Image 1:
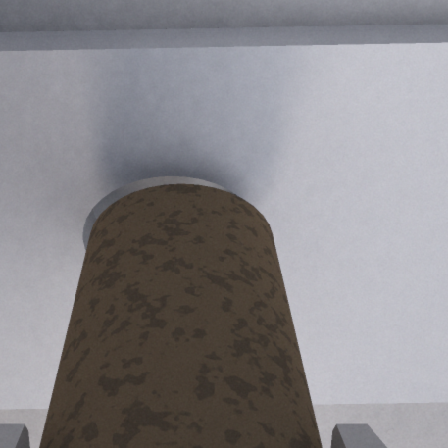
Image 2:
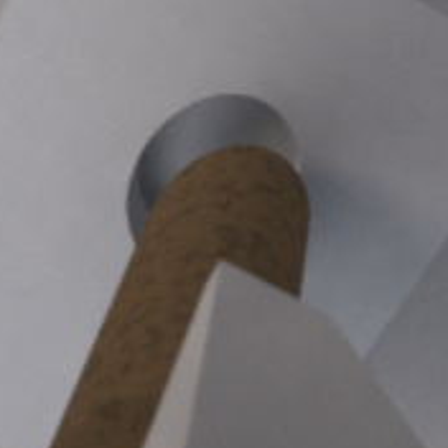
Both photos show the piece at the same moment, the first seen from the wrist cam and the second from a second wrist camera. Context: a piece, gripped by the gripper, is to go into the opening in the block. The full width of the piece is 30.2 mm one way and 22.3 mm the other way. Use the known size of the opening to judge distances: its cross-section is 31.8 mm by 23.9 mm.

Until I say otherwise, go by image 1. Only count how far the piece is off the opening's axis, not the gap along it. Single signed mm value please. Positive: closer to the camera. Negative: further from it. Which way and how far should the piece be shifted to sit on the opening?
-3.9

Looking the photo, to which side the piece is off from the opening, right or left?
Right

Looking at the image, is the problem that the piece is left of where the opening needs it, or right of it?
It's right of it.

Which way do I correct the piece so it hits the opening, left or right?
left

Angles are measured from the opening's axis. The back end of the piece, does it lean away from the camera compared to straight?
Yes

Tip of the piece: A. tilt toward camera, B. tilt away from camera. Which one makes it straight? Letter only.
B

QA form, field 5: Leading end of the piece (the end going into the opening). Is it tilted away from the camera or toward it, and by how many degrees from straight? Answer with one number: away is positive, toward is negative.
-3°
